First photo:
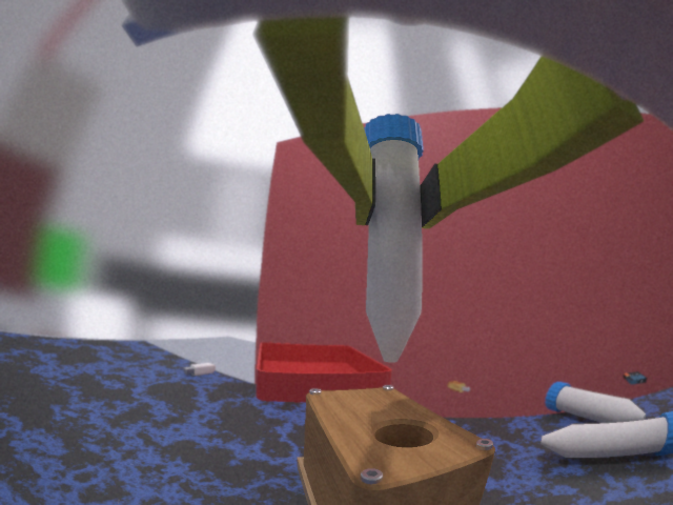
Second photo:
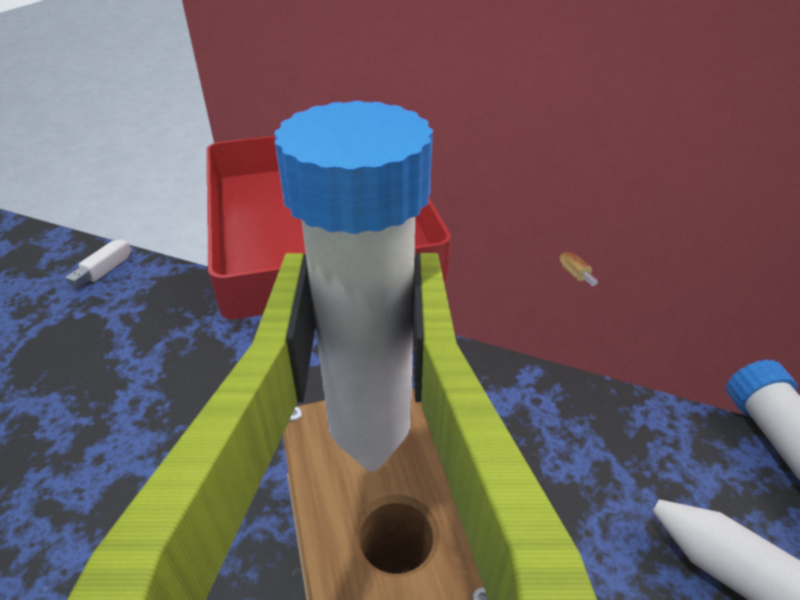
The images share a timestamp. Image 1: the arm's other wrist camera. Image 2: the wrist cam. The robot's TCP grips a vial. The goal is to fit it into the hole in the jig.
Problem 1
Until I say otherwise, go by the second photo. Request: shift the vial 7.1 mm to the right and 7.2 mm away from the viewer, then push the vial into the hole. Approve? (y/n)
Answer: No. That move goes the wrong way. Shift the vial 7.1 mm to the right and 7.2 mm toward the viewer. Then slide it straight in.

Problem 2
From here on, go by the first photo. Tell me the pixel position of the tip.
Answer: (390, 360)

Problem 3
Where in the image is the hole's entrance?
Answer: (404, 431)

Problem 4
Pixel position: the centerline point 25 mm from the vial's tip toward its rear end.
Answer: (393, 302)

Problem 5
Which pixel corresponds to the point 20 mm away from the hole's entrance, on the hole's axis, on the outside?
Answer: (409, 388)

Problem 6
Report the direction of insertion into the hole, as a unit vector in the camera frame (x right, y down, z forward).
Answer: [-0.05, 0.97, -0.22]

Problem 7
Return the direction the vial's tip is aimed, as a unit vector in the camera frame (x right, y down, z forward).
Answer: [-0.05, 0.97, -0.22]

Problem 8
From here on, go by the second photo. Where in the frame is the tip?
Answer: (371, 463)

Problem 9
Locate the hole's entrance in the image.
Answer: (396, 533)

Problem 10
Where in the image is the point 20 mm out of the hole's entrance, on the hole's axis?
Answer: (396, 501)

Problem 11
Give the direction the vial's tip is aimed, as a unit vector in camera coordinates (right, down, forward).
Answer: [0.00, 0.76, 0.65]

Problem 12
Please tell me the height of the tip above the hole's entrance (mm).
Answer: 30.5

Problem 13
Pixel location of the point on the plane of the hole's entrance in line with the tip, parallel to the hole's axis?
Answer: (374, 514)

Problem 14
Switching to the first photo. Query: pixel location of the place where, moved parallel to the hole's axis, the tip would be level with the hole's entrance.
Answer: (384, 425)

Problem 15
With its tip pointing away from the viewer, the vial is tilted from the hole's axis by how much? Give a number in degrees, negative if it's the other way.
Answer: 0

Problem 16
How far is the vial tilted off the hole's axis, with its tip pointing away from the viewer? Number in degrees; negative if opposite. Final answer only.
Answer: 0

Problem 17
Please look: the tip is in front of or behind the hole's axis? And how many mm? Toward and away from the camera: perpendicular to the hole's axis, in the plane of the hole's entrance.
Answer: 5.0 mm behind

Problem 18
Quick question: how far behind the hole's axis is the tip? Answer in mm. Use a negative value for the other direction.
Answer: 5.0
